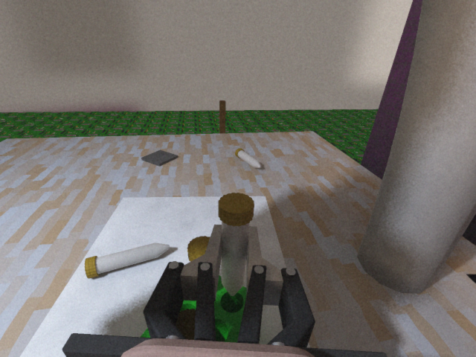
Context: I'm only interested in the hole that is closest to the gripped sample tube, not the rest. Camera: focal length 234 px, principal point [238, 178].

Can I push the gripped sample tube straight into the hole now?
Yes. It's lined up and straight, so slide it straight in.
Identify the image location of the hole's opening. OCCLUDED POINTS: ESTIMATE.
[232, 301]
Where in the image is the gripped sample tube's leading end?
[232, 293]
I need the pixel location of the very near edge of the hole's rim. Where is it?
[231, 312]
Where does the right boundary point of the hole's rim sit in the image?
[243, 301]
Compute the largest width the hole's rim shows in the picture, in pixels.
23 px
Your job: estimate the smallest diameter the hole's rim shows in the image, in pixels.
22 px
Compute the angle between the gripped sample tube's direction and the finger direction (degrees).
90°
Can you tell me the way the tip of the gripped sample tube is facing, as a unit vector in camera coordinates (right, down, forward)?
[-0.04, 0.87, 0.49]
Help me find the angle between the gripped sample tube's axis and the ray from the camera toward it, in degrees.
35°
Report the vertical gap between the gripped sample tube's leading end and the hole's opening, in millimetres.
9 mm
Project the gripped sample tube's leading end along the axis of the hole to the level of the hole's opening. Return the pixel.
[232, 301]
